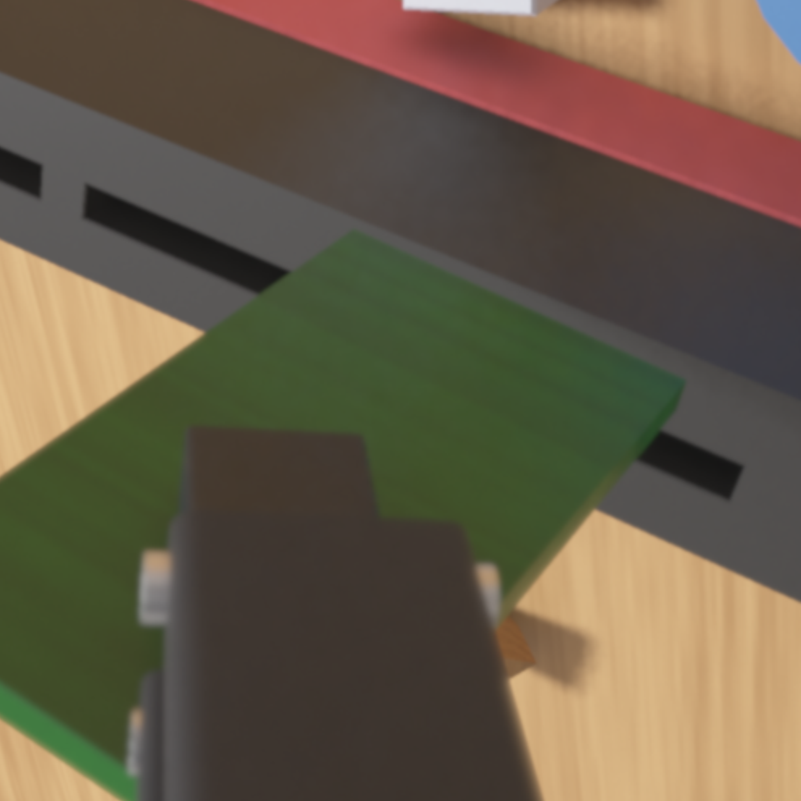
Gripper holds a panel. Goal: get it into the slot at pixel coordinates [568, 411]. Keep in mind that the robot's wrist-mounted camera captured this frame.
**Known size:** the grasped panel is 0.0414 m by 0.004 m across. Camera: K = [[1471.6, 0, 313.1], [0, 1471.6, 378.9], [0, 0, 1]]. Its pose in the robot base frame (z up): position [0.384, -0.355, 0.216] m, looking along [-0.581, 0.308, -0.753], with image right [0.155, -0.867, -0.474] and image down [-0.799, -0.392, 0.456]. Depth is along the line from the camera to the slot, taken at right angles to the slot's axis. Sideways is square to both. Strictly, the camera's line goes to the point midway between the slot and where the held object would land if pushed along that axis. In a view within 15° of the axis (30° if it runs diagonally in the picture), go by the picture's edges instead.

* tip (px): (509, 314)
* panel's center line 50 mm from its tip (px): (244, 554)
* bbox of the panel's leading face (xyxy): [349, 228, 687, 409]
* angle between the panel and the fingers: 38°
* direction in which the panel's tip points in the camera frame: [0.55, -0.44, 0.71]
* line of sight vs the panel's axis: 38°
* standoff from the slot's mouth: 11.7 mm
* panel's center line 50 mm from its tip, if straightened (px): (288, 565)
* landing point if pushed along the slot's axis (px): (546, 272)
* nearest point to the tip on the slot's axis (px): (533, 459)

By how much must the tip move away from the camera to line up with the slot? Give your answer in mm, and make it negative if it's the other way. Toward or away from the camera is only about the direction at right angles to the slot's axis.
+13.8

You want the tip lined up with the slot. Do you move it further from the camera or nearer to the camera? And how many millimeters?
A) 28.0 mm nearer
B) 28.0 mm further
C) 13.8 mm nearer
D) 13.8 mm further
D

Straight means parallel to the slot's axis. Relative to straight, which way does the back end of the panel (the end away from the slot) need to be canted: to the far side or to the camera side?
Camera side

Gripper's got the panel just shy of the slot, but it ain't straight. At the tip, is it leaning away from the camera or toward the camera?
Toward

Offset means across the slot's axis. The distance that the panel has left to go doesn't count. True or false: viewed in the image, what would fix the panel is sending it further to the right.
True

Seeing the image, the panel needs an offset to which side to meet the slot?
The right

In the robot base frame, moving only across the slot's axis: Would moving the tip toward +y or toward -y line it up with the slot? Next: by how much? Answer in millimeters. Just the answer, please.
-y, 7.4 mm

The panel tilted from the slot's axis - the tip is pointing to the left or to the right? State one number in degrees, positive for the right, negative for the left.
+4

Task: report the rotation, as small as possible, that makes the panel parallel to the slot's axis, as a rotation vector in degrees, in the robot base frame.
[5, 2, 0]

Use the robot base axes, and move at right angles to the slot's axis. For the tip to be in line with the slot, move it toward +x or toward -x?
-x

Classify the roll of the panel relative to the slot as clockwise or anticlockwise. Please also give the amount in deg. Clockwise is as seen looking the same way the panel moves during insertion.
anticlockwise, 1°

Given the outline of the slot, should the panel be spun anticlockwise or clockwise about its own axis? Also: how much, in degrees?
clockwise, 1°

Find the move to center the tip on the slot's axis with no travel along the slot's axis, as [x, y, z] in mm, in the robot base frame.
[-16.8, -7.4, 0.0]

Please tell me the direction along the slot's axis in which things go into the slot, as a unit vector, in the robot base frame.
[0.00, 0.00, -1.00]
